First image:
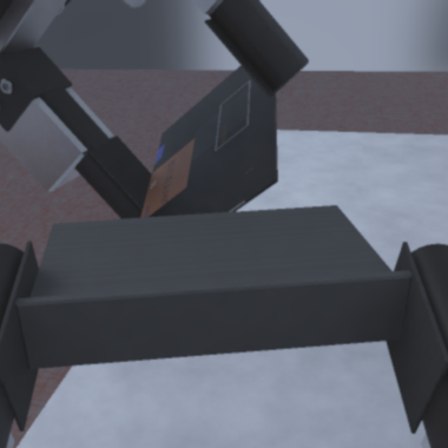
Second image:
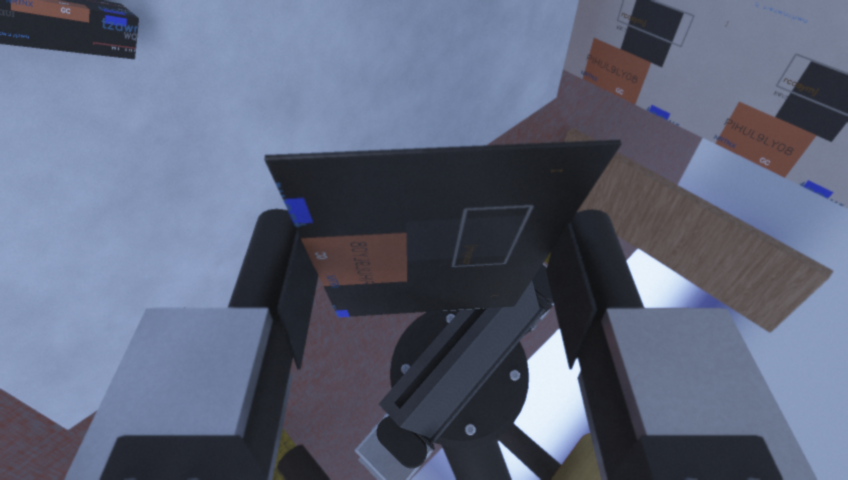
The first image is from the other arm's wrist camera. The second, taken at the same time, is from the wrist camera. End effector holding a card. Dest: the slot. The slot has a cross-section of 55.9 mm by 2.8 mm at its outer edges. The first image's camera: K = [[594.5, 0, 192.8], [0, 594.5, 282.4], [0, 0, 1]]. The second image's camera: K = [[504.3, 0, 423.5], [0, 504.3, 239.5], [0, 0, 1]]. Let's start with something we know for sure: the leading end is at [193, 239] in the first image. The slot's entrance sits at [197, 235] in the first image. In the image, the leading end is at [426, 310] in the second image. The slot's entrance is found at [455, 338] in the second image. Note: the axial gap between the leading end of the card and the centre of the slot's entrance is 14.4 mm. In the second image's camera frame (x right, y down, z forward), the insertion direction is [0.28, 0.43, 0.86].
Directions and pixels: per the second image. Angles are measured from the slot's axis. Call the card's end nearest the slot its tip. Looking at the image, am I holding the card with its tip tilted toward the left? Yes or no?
Yes

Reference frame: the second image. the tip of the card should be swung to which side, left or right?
right

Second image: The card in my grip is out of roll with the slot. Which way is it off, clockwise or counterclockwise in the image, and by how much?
Clockwise, by 42°.

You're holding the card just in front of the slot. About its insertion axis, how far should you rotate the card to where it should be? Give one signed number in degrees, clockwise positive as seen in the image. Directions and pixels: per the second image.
-42°

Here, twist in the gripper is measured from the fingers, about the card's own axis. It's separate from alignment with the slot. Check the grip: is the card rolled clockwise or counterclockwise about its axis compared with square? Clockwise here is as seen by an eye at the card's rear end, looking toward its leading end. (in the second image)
Counterclockwise

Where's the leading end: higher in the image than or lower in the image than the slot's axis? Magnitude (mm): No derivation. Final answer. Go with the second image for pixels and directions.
5.2 mm higher

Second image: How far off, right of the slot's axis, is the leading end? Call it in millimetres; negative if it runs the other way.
-5.4

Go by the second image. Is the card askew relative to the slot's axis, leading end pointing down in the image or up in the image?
Up

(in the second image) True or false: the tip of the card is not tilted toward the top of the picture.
False

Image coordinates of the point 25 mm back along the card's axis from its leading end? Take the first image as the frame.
[201, 184]

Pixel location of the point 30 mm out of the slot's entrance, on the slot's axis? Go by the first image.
[187, 191]

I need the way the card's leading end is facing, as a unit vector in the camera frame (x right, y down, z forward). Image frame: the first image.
[-0.09, 0.68, -0.73]

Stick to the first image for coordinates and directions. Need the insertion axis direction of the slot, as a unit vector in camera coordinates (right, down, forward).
[0.09, 0.47, -0.88]

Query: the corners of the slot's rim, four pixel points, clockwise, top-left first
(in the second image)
[507, 272], [514, 276], [399, 409], [394, 402]

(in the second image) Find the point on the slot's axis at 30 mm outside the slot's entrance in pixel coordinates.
[430, 309]

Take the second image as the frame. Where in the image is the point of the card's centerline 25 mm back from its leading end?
[430, 283]

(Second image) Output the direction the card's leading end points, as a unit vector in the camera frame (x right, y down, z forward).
[-0.03, 0.41, 0.91]

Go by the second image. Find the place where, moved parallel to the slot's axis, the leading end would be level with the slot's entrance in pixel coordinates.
[438, 324]

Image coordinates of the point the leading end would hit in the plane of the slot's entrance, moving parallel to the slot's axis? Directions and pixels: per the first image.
[198, 265]

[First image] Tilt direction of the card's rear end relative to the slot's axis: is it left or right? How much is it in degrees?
13° right

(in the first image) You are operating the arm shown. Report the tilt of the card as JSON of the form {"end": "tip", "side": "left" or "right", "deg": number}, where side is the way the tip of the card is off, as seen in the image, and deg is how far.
{"end": "tip", "side": "left", "deg": 13}
